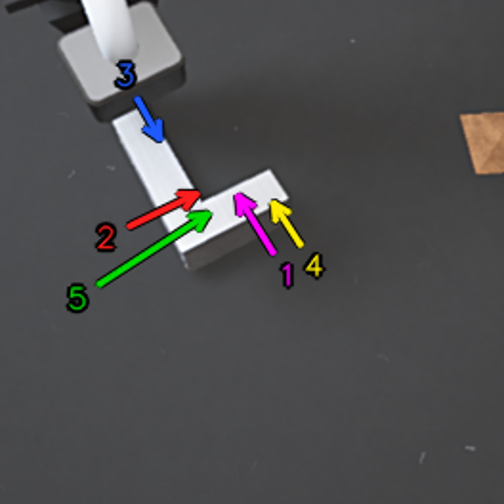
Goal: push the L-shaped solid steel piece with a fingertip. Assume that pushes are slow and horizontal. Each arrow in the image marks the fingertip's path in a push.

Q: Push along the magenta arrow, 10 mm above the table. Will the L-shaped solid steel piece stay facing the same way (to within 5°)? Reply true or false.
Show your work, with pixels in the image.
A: The push goes from [273, 252] to [238, 196].
In the image, it goes mostly up.
The center of mass is at [188, 191].
The push's line passes right of the center of mass.
Pushing up, right of the center of mass, turns it counterclockwise.
Answer: false
